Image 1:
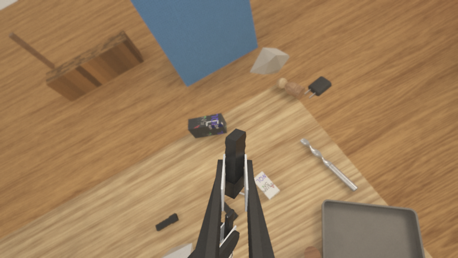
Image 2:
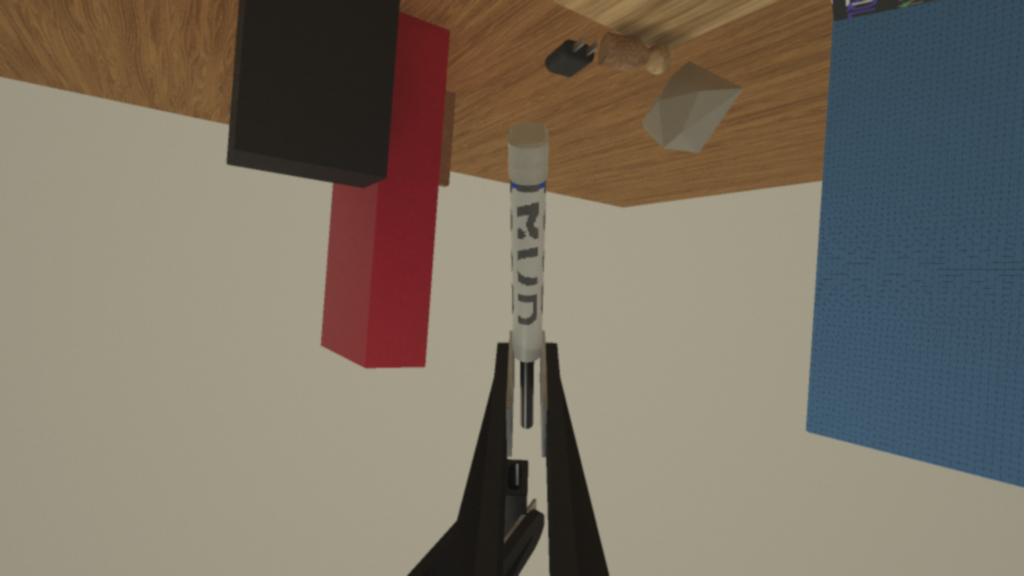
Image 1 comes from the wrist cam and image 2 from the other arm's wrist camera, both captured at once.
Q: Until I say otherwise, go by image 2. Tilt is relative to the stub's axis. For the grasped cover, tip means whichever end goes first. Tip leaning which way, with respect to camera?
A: Away from the camera.
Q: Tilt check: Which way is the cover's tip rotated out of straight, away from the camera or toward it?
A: The tip is rotated 4.6° away from the camera.
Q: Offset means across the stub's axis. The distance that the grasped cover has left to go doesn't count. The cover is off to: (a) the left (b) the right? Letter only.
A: a
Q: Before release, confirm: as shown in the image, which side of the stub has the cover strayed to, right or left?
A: Left
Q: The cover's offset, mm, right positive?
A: -3.8 mm
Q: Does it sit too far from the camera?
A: No.
